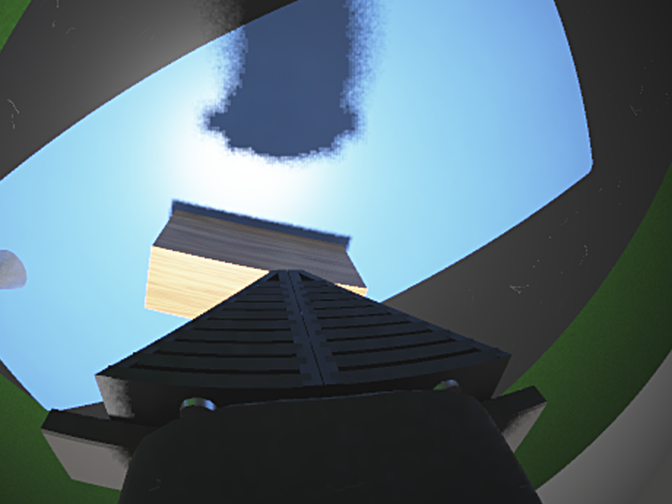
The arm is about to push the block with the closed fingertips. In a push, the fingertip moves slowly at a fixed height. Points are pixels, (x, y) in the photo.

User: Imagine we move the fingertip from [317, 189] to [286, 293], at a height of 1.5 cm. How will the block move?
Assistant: It slides, and turns clockwise by about 40° (seen from above).
